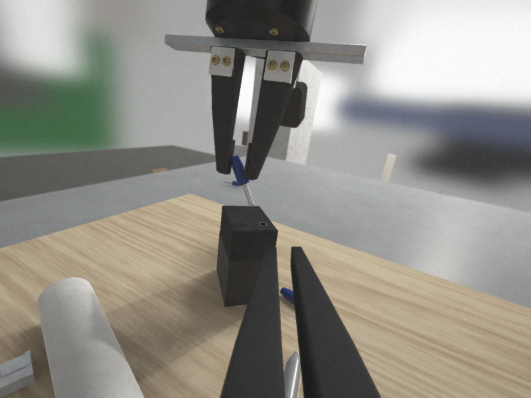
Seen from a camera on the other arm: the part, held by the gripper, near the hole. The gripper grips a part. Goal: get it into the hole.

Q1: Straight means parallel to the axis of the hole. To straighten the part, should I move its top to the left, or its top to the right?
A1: Top to the right
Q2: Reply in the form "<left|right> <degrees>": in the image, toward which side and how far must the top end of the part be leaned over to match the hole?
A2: right 26
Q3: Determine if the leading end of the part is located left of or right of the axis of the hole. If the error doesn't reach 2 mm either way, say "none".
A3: Left
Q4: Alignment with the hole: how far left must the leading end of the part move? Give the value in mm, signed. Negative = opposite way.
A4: -9
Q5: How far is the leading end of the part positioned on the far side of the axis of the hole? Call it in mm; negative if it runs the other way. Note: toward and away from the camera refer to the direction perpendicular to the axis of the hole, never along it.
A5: 1
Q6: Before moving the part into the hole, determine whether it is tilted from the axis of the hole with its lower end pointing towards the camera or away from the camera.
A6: Towards
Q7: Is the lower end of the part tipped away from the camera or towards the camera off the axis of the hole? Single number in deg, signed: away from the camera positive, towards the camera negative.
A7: -10
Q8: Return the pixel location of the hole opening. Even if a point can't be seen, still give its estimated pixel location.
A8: (262, 223)
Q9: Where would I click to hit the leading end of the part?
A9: (252, 206)
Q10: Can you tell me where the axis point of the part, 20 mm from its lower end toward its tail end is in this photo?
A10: (243, 180)
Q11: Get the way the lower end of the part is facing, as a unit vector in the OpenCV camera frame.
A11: [0.31, 0.94, 0.16]
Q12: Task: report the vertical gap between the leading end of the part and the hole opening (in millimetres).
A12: 12
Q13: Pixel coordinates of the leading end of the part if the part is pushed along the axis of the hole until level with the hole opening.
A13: (250, 221)
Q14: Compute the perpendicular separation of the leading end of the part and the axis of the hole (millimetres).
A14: 9
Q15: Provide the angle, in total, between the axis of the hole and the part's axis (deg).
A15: 28
